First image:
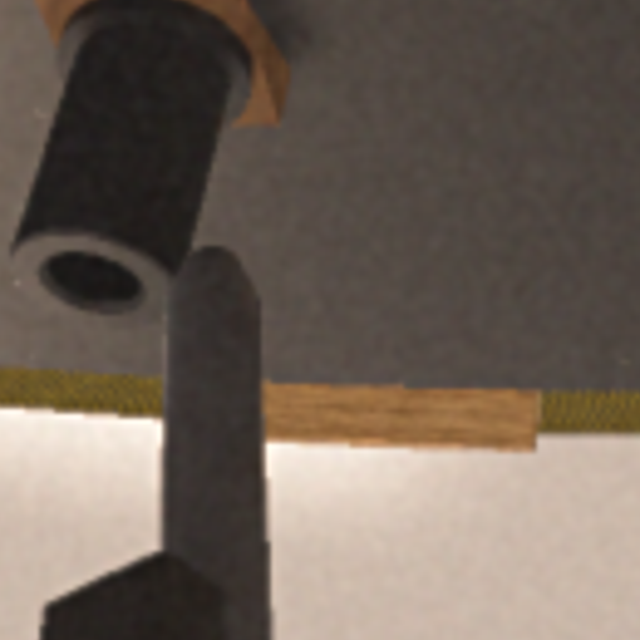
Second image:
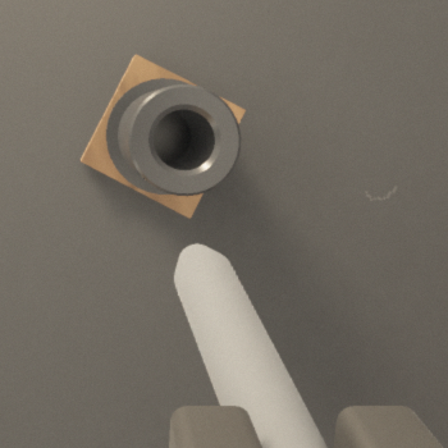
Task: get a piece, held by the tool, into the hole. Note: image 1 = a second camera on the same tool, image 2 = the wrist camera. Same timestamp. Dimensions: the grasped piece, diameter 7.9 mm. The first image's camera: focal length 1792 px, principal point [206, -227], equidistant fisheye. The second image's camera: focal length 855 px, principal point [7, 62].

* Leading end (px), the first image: [212, 267]
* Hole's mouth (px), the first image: [91, 283]
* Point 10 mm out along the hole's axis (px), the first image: [65, 375]
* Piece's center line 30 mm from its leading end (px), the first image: [214, 540]
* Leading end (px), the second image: [196, 260]
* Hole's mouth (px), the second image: [184, 140]
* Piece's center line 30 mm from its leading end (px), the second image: [257, 397]
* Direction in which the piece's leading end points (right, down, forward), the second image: [0.00, -0.25, 0.97]
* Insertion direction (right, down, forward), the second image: [0.07, 0.06, 1.00]
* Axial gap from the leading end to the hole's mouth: 3.3 mm
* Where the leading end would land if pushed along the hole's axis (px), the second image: [192, 256]
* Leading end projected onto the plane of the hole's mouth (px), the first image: [219, 235]

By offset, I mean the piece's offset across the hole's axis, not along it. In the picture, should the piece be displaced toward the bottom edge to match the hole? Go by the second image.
No

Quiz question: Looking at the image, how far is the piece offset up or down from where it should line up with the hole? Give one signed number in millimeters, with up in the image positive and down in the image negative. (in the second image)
-16.4 mm

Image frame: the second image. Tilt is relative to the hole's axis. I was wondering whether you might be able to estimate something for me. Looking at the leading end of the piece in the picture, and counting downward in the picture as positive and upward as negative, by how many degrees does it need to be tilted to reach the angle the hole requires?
+18°

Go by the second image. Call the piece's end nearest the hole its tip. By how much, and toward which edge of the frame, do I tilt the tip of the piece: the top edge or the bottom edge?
18° toward the bottom edge

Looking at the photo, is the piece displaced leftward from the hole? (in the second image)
No

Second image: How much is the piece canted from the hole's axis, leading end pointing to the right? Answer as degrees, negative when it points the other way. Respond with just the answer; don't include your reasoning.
-4

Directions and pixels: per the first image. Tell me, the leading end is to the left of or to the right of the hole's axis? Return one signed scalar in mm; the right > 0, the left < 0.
9.8

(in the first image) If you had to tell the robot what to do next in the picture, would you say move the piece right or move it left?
I'd say move it left.
